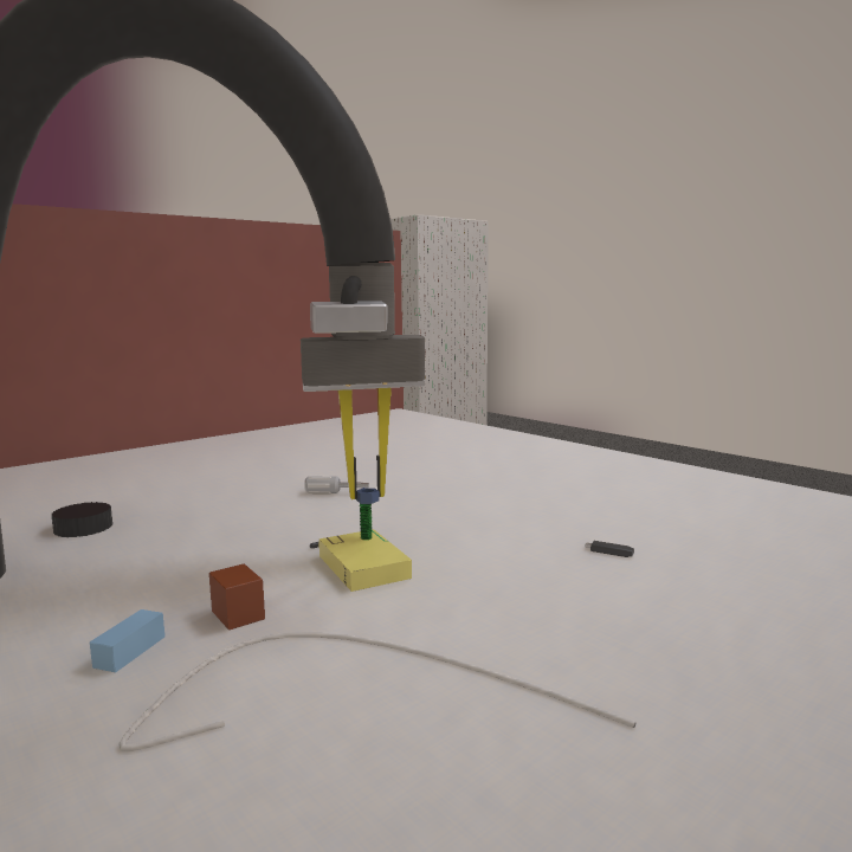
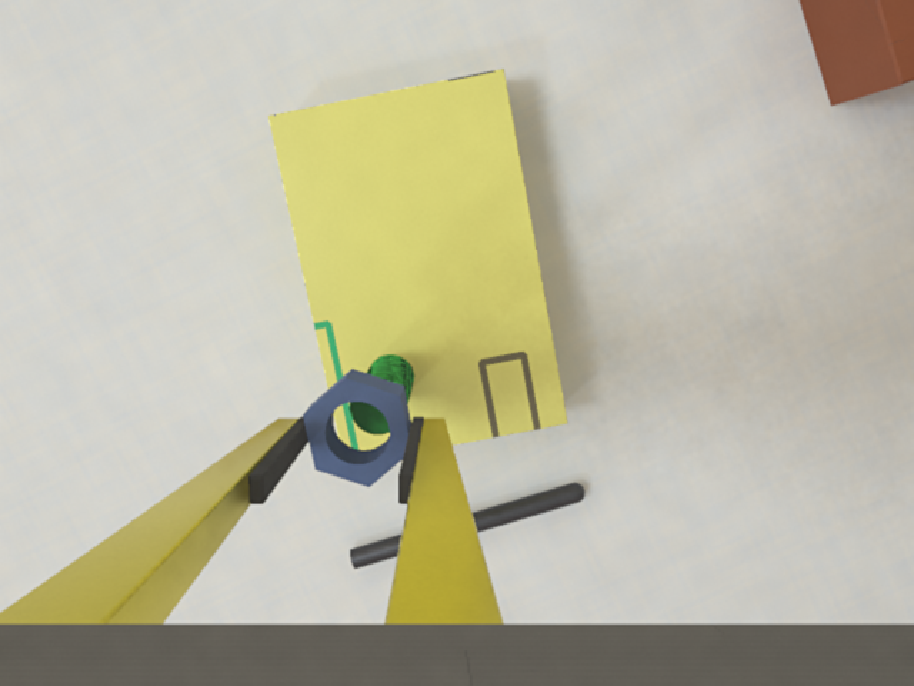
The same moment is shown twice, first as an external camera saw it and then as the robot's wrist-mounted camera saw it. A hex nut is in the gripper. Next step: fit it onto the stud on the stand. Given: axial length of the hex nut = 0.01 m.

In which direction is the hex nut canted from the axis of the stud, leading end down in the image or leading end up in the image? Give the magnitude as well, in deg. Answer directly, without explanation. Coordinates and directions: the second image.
0°
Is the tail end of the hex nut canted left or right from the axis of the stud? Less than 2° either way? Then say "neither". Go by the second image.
neither
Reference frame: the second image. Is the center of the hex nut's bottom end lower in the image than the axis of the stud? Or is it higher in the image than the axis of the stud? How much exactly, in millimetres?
Lower, 2 mm
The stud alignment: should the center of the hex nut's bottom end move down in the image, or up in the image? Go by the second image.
Up
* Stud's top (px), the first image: [365, 504]
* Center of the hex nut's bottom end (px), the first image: [367, 500]
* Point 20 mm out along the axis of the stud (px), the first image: [364, 483]
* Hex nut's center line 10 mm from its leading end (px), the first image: [367, 490]
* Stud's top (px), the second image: [377, 408]
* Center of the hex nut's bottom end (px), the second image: [363, 420]
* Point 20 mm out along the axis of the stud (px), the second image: [366, 433]
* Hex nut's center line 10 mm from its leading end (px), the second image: [357, 433]
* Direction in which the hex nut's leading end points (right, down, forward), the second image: [0.00, -0.13, 0.99]
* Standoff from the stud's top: 2 mm
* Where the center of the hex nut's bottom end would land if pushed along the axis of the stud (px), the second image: [364, 417]
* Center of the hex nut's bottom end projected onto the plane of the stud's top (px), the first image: [367, 503]
